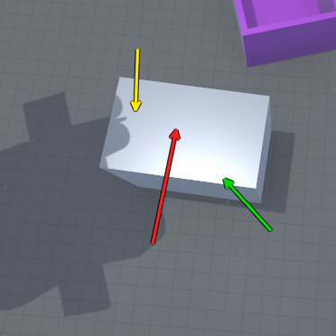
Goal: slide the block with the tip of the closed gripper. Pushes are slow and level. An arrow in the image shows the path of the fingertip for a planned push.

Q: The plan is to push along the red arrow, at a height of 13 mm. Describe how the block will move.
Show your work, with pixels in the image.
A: The push goes from [152, 243] to [176, 130].
In the image, it goes mostly up.
The center of mass is at [197, 146]. Projected to the push's height, it's at [202, 153].
The push's line passes left of the center of mass.
Pushing up, left of the center of mass, turns it clockwise.
Answer: It slides, and turns clockwise by about 50° (seen from above).
